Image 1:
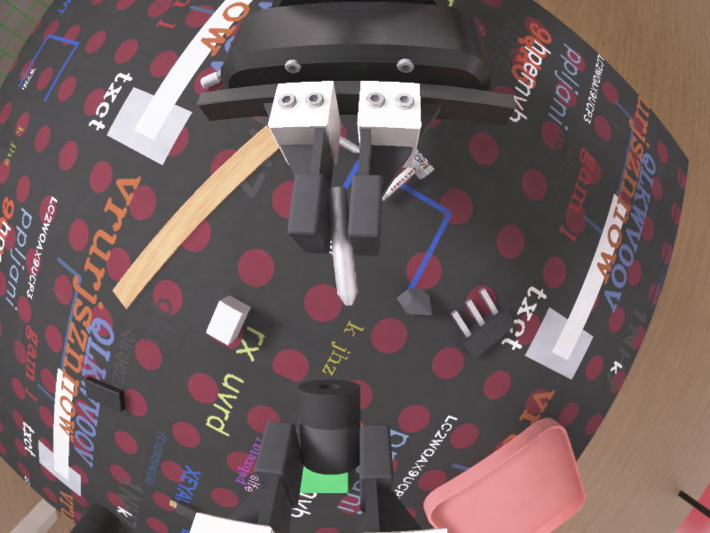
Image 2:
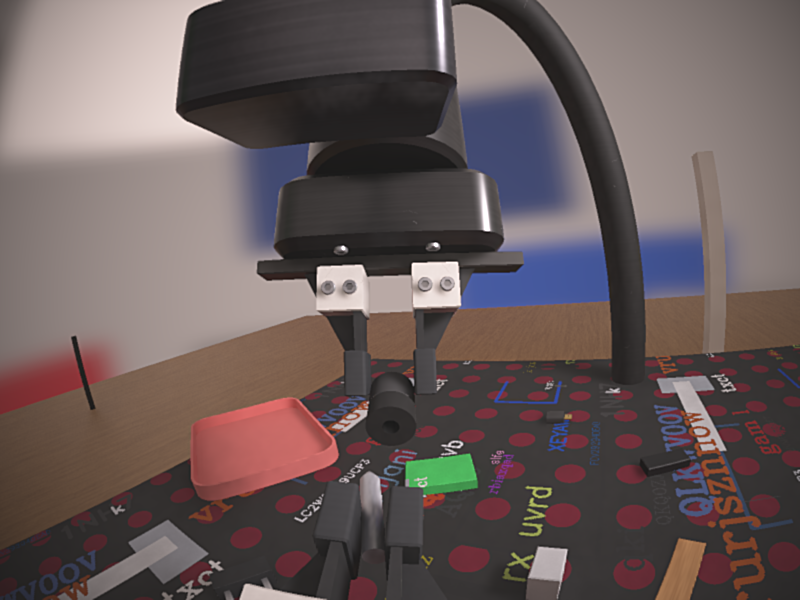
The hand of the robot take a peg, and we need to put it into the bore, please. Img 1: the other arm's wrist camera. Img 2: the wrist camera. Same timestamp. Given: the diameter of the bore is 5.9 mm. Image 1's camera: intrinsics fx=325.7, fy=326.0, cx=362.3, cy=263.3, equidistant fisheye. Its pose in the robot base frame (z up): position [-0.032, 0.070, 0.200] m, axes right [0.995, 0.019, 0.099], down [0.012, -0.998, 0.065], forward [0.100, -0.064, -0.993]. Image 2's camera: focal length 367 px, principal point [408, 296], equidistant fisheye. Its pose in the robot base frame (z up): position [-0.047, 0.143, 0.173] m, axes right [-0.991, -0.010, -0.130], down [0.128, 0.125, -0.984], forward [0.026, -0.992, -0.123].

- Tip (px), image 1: [349, 304]
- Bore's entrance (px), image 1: [329, 386]
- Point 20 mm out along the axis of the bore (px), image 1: [328, 315]
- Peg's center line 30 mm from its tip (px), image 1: [336, 195]
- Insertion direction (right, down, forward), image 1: [0.00, 0.99, -0.12]
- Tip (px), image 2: [369, 474]
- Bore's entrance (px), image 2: [390, 427]
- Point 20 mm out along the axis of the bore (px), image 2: [389, 467]
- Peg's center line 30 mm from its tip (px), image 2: [374, 550]
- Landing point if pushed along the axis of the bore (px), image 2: [374, 427]
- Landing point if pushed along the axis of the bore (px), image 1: [349, 387]
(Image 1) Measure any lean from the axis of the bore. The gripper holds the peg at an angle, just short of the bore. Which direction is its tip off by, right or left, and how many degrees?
Right, 7 degrees
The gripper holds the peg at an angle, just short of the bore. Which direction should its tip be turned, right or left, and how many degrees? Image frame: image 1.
Left, 7 degrees
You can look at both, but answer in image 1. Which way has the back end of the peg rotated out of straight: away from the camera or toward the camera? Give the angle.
Toward the camera, 8°
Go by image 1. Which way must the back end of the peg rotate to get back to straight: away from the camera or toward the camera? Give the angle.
Away from the camera, 8°
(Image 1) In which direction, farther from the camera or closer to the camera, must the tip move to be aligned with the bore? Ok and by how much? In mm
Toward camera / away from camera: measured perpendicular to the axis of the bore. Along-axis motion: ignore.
Farther, 0.6 mm
